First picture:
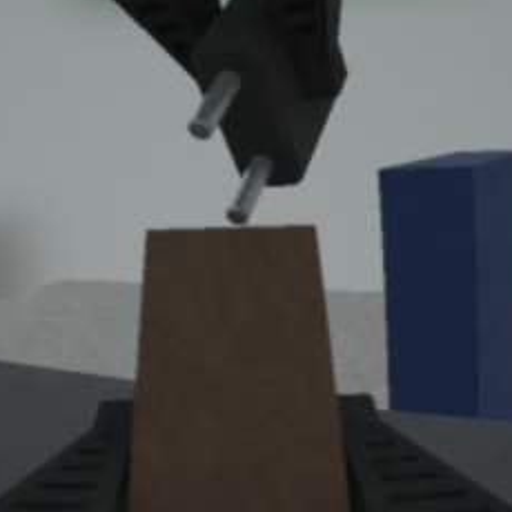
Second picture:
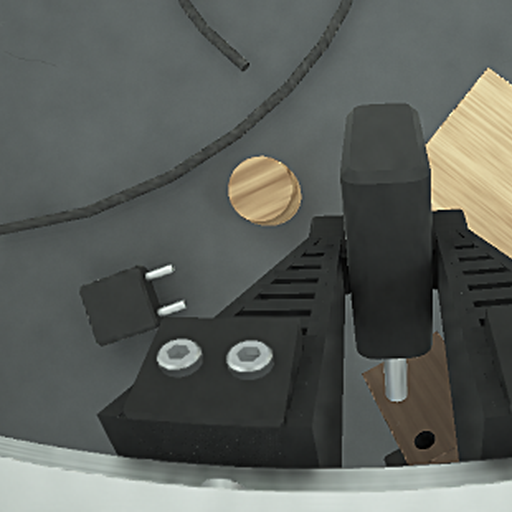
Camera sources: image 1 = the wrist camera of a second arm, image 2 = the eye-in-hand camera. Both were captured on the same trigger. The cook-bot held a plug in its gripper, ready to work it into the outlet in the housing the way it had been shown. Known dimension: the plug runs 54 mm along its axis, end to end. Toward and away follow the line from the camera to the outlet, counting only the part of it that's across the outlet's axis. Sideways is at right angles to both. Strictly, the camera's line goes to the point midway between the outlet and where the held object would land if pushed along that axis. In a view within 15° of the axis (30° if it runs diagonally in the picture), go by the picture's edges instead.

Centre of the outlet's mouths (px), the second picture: [409, 413]

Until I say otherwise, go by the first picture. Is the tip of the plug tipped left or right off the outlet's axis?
Left

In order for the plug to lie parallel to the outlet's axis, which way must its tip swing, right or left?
Right

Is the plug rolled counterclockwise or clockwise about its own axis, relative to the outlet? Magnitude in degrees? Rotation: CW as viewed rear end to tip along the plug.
Clockwise, 19 degrees

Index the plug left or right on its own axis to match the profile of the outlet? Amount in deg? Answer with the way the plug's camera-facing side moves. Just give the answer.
Right, 19 degrees
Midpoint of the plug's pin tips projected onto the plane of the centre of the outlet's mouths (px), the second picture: [429, 417]
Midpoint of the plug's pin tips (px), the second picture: [395, 364]
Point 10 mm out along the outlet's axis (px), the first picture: [197, 251]
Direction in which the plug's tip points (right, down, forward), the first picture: [-0.33, 0.70, -0.63]
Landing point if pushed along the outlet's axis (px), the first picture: [219, 280]
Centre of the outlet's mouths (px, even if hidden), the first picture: [196, 298]
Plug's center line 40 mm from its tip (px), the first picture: [283, 55]
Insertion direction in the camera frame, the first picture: [0.01, 0.75, -0.67]

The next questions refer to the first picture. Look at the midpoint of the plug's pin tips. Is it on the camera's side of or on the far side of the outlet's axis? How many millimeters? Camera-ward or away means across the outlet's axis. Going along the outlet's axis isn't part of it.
Camera's side, 4.3 mm
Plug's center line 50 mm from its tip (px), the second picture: [384, 151]
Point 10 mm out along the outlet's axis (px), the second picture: [395, 392]
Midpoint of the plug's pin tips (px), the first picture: [218, 176]
